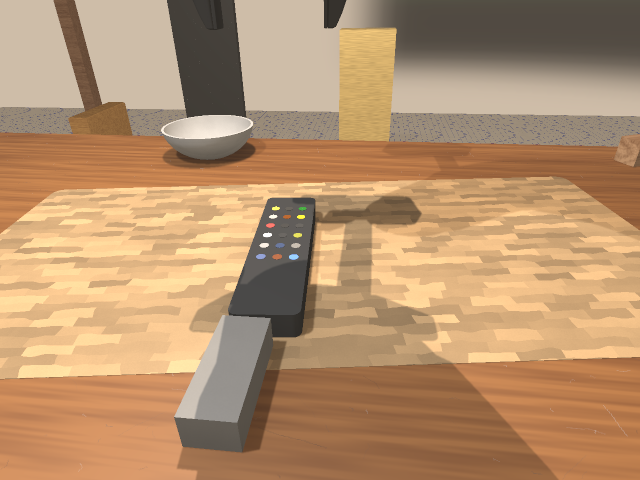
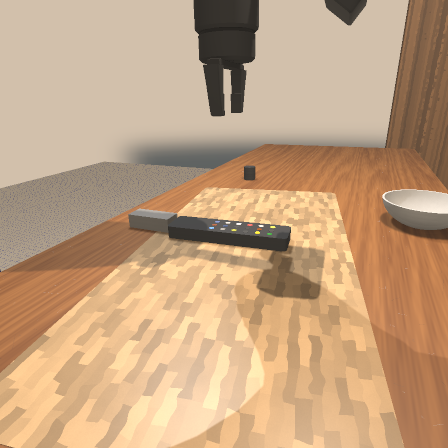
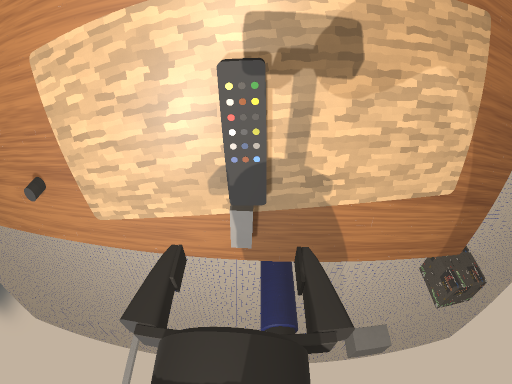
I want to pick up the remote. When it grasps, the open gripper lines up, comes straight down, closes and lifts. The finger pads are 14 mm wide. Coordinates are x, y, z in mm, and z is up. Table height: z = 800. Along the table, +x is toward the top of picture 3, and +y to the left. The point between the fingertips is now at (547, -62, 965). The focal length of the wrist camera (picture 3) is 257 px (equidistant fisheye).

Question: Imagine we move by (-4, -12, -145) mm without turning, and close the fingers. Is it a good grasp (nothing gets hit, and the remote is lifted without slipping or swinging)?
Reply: No.

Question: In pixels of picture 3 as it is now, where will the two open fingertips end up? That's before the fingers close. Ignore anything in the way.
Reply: (229, 144) and (290, 144)
